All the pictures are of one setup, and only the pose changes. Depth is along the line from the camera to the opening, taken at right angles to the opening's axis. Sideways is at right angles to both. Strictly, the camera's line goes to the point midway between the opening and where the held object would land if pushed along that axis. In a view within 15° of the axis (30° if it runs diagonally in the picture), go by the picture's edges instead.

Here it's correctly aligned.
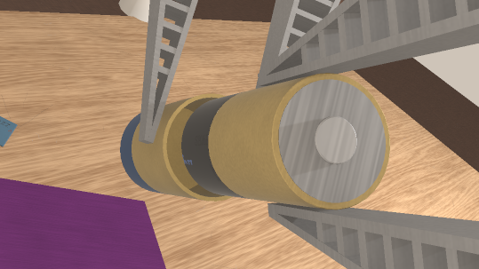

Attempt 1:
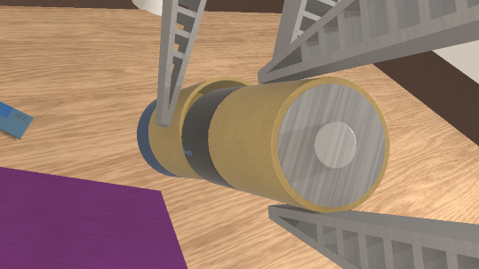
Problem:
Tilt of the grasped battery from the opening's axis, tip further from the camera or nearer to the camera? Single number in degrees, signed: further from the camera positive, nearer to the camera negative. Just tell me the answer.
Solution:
-1
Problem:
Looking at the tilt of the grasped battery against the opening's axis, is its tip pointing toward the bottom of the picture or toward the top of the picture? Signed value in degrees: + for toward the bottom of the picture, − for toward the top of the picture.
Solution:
-4
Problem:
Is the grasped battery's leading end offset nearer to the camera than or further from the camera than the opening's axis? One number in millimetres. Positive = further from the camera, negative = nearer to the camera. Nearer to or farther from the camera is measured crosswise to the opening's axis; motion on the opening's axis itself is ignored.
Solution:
-6.8

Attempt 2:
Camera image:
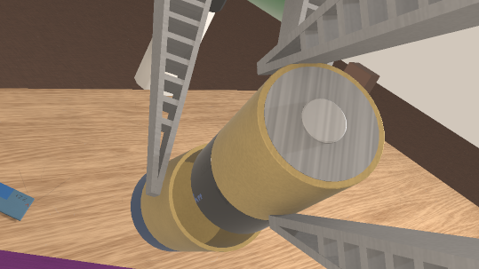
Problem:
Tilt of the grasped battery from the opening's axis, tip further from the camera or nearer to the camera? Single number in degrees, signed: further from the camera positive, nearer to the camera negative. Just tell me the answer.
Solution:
1
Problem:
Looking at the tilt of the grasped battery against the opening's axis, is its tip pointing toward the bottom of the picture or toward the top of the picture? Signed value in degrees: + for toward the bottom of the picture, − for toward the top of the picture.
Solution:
9
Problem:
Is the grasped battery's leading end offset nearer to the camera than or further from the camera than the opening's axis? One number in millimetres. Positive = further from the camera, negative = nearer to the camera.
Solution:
1.9

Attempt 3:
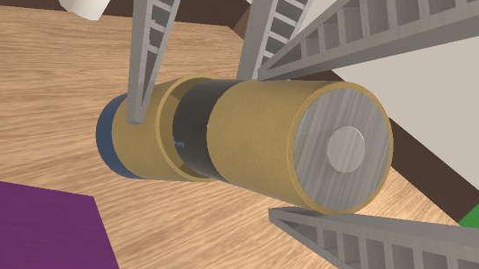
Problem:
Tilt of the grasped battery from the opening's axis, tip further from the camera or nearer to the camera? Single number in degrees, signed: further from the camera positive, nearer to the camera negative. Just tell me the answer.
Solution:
2
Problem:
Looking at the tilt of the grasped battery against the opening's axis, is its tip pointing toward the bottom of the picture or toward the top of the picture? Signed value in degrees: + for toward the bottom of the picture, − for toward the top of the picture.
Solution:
-8
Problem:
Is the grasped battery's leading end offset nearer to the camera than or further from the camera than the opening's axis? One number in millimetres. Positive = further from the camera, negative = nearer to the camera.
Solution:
-0.6

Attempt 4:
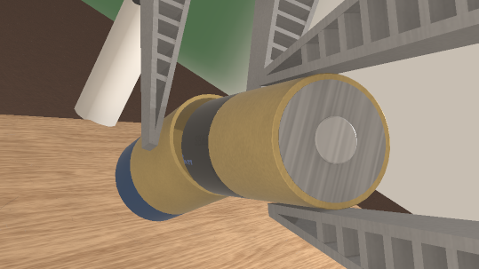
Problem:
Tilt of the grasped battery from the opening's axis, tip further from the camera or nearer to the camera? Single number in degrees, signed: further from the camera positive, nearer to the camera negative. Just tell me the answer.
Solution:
11
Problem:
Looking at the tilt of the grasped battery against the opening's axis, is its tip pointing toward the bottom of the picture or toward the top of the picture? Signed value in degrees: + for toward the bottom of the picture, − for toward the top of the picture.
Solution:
-10
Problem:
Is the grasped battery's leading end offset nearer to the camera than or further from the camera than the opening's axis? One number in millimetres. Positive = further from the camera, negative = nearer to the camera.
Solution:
-6.3

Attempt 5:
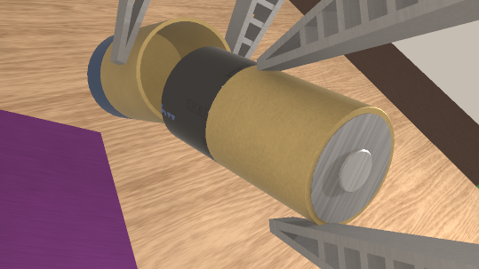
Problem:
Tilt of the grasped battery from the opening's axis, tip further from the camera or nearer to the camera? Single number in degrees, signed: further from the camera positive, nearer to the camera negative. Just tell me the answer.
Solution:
-12
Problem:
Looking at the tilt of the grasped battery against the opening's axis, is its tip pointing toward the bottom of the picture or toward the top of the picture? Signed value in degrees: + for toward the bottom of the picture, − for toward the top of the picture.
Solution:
-18
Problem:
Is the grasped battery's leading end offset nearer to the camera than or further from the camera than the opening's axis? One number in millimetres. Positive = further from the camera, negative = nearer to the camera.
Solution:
-0.9

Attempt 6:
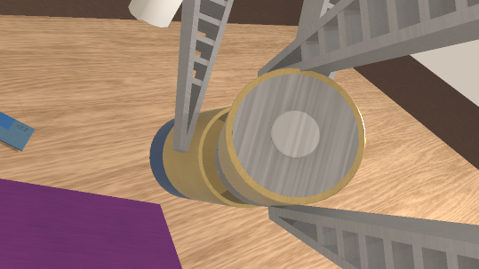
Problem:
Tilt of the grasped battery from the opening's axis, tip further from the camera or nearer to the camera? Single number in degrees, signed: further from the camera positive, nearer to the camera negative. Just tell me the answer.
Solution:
21
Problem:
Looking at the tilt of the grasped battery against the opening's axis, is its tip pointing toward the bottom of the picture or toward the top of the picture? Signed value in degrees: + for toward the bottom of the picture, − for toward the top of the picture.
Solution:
5
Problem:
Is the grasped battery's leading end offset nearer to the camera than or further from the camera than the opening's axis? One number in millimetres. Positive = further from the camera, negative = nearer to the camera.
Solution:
-2.9

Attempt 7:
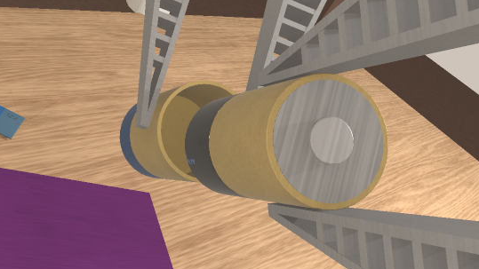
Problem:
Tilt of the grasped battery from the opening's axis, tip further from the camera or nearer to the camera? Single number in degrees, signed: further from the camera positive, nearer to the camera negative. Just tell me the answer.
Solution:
1
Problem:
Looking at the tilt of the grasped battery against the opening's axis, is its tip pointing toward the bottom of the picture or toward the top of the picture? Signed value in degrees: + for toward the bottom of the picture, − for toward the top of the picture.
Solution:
0
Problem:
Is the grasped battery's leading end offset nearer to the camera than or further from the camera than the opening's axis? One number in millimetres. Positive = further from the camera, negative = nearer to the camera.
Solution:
0.3
